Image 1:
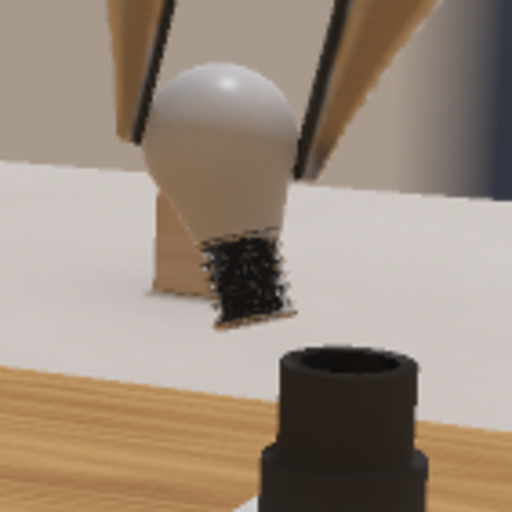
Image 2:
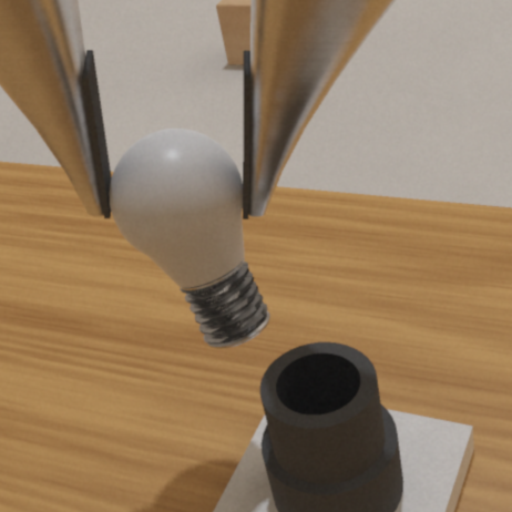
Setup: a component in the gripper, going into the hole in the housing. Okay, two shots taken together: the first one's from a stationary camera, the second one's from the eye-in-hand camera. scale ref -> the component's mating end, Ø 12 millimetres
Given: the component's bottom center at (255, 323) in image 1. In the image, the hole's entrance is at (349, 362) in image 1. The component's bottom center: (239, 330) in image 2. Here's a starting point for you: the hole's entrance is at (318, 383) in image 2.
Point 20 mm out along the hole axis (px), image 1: (357, 215)
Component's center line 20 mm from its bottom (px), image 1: (227, 179)
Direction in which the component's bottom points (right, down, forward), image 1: [0.20, 0.98, -0.03]
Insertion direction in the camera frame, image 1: [-0.08, 0.98, 0.19]
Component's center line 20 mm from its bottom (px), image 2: (190, 225)
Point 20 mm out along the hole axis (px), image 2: (299, 285)
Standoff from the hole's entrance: 2.1 mm
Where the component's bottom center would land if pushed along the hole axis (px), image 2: (241, 339)
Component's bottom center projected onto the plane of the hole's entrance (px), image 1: (255, 338)
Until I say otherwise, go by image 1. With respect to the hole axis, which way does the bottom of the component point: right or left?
Right
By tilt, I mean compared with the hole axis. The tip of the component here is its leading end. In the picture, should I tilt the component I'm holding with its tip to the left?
Yes
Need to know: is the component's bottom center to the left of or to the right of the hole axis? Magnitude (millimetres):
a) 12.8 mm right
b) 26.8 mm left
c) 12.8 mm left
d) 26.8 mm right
c
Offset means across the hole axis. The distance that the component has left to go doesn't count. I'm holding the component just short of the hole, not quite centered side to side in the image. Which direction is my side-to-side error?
Leftward.
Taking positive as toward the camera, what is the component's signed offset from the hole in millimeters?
-11.5 mm
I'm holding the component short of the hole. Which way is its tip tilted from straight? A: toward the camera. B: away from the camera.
A
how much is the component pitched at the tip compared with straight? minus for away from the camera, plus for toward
+16°
